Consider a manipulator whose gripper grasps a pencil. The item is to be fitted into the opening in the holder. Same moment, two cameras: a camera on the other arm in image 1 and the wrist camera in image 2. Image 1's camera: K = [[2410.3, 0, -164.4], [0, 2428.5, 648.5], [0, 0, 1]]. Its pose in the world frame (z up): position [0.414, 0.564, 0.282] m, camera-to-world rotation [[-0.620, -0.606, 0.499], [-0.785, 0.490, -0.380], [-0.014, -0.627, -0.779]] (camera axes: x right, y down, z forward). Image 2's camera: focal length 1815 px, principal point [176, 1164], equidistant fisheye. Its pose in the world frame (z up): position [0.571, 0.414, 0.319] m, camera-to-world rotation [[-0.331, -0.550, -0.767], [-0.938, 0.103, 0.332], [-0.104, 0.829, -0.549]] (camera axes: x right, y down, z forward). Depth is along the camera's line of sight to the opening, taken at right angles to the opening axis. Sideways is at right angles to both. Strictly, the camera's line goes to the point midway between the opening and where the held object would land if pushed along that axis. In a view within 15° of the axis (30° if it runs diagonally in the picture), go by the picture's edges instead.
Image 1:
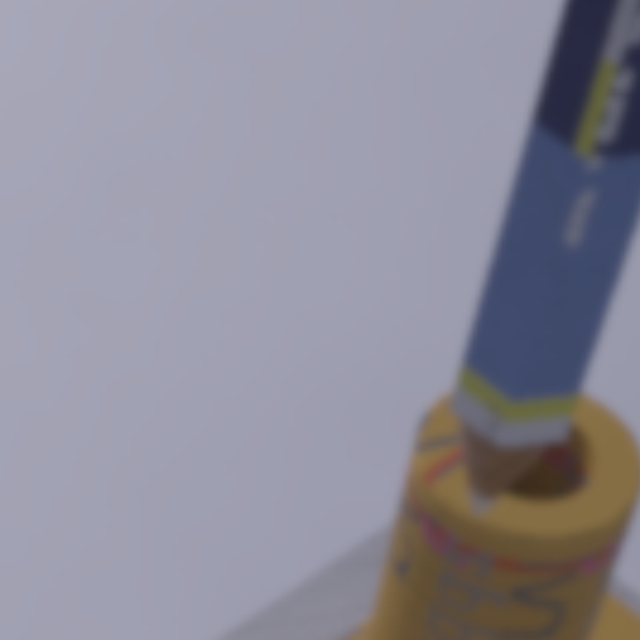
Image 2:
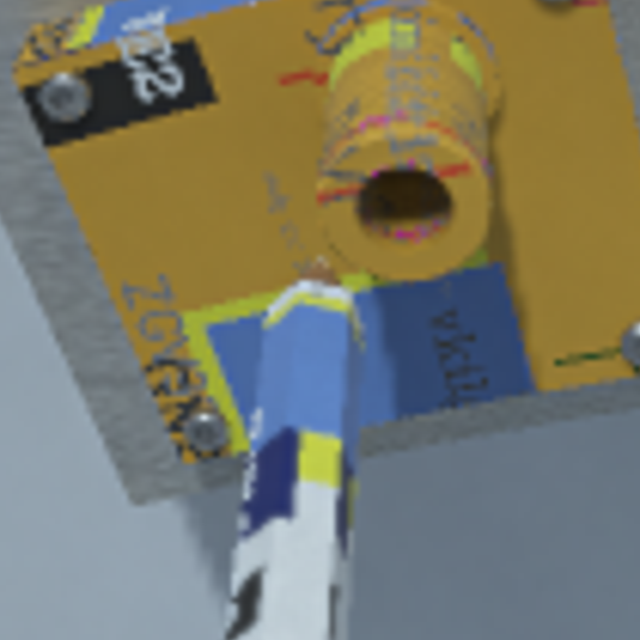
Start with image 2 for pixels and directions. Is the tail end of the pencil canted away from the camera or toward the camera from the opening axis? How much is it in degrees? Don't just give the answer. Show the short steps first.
If it were straight, the pencil would be seen about 28° from end-on
It's seen about 29° from end-on
Its tail end leans 29 - 28 = 1° away from the camera, so its leading end points toward the camera
Final answer: 1 degree away
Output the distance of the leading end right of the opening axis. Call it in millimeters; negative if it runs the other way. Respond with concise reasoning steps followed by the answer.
Leading end at [320, 261], opening at [404, 209]
Gap along the axis ≈ 2.5 mm
Pushed straight in, it lands at [321, 251]
Its miss has a component of 80.4 px left
Scale that way ≈ 9.42 px/mm
Offset = 80.4 / 9.42 = 8.5 mm
Final answer: -8.5
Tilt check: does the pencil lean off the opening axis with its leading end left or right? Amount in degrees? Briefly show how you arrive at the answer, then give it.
Leading end at [320, 261]
50 mm back along its center line: [295, 540]
If it were straight, that would be at [295, 528]
The difference has a component of 1.1 px right
At about 11.66 px/mm, that's 1.1 / 11.66 = 0.1 mm
Its tail end leans asin(0.1 / 50) = 0° that way
Final answer: 0 degrees
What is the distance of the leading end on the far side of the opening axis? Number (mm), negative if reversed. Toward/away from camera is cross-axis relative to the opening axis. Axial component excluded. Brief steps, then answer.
Image 2: leading end at [320, 261], opening at [404, 209]
Image 1: leading end at [478, 510], opening at [530, 453]
Let g be the gap along the axis, d the offset away from image 2's camera, and s the offset to the right in image 2
s ≈ -8.5 mm
In image 2 it looks 6.0 mm out along the axis: 0.44 g + 0.9 d + 0.04 s = 6.0
In image 1 it looks -5.3 mm out along the axis: 0.71 g - 0.53 d + 0.46 s = -5.3
Solving: g = 2.4 mm, d = 5.9 mm
Final answer: +5.9
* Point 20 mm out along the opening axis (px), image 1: [587, 267]
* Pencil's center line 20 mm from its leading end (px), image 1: [536, 326]
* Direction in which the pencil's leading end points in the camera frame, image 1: [0.00, 0.61, 0.79]
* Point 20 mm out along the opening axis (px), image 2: [403, 297]
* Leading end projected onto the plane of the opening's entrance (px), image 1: [472, 531]
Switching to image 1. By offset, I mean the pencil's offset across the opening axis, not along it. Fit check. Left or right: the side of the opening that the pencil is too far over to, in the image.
Left
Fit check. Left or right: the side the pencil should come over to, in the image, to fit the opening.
Right
